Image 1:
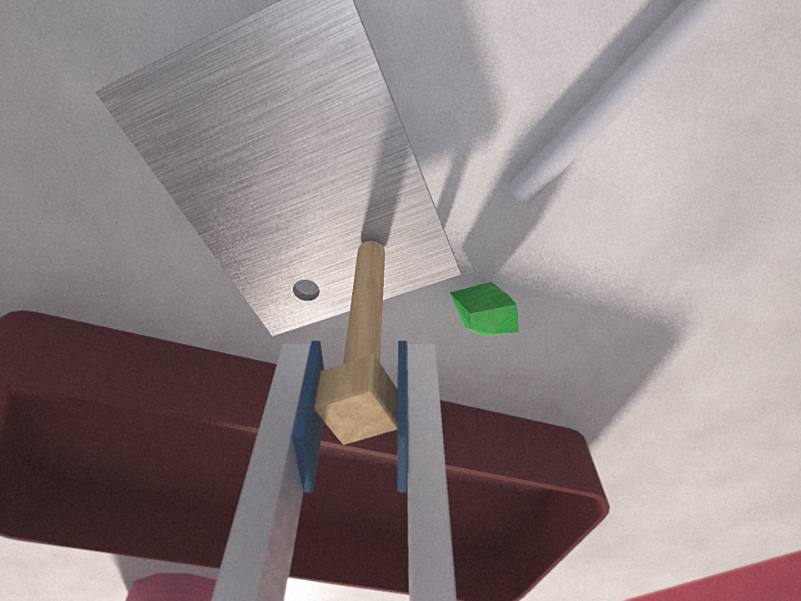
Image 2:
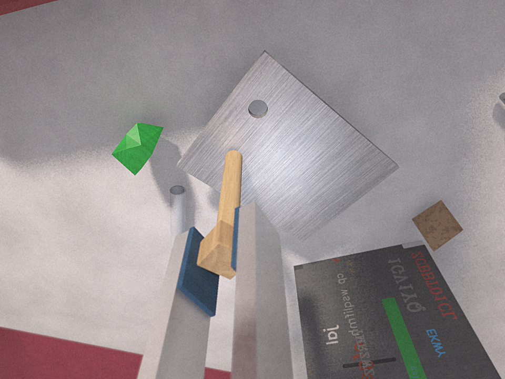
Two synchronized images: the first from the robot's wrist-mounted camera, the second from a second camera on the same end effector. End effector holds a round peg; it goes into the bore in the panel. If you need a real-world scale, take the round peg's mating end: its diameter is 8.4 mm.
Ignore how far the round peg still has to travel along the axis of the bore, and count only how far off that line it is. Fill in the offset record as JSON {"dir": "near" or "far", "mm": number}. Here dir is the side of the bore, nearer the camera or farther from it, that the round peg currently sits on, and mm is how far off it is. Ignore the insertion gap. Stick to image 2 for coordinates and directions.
{"dir": "far", "mm": 24.4}

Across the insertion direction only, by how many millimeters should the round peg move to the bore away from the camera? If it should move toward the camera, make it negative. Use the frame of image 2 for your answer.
-24.4 mm

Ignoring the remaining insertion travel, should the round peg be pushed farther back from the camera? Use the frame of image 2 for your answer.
No.

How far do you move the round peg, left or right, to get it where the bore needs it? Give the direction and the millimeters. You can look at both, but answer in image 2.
10.1 mm right

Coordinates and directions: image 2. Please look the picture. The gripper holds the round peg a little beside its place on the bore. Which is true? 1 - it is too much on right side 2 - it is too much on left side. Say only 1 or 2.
2

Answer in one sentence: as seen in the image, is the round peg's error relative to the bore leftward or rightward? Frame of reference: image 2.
Its error is leftward.
